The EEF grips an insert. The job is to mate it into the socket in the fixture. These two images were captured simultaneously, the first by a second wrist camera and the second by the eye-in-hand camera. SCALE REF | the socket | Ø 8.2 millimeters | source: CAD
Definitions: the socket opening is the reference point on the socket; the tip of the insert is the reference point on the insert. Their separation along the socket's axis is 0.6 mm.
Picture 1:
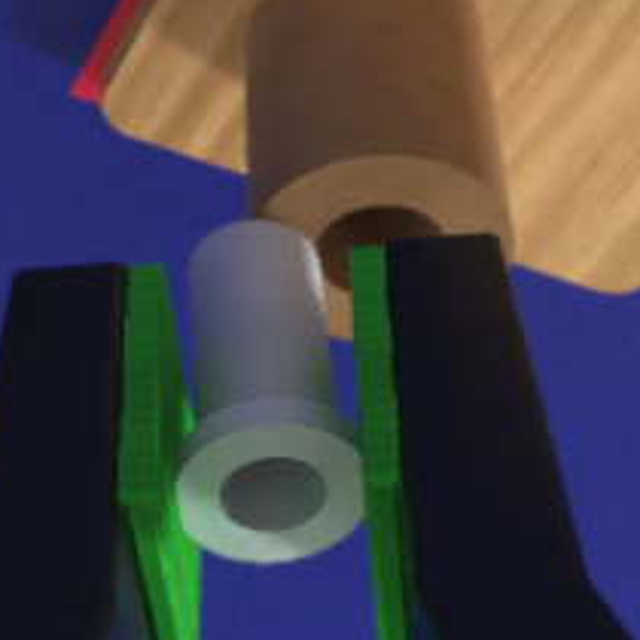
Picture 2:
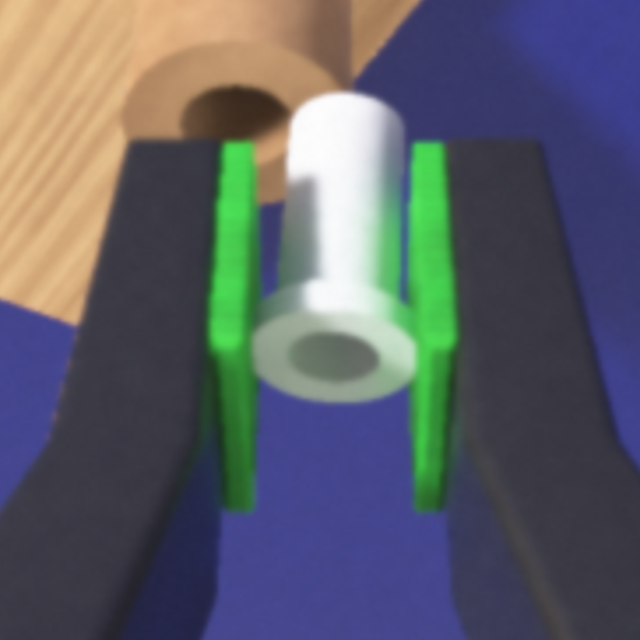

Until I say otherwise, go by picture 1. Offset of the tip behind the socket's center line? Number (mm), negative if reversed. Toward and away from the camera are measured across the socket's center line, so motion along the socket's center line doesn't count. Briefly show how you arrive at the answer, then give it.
Picture 1: tip at (253, 270), socket at (381, 252)
Picture 2: tip at (348, 131), socket at (237, 126)
Let g be the gap along the axis, d the offset away from picture 1's camera, and s the offset to the right in picture 1
s ≈ -7.8 mm
In picture 1 it looks 0.5 mm out along the axis: 0.72 g + 0.69 d + 0.03 s = 0.5
In picture 2 it looks -0.1 mm out along the axis: 0.7 g - 0.71 d + 0.03 s = -0.1
Solving: g = 0.6 mm, d = 0.4 mm
Final answer: 0.4

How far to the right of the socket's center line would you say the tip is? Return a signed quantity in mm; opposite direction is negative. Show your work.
Tip at (253, 270), socket at (381, 252)
Gap along the axis ≈ 0.6 mm
Pushed straight in, it lands at (253, 263)
Its miss has a component of 128.4 px to the left
Scale that way ≈ 16.43 px/mm
Offset = 128.4 / 16.43 = 7.8 mm
Final answer: -7.8

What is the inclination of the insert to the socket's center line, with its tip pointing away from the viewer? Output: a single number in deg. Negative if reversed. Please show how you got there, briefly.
If it were straight, the insert would be seen about 47° from end-on
It's seen about 41° from end-on
Its tail end leans 47 - 41 = 6° toward the viewer, so its tip points away from the viewer
Final answer: 6

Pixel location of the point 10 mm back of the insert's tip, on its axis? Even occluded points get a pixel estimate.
(263, 386)

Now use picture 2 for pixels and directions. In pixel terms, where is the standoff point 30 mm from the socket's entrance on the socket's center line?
(212, 500)

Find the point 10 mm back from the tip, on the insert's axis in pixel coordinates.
(340, 247)

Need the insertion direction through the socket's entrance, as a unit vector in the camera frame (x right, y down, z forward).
[0.00, -0.63, 0.77]

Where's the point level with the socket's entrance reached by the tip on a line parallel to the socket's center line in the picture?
(348, 125)
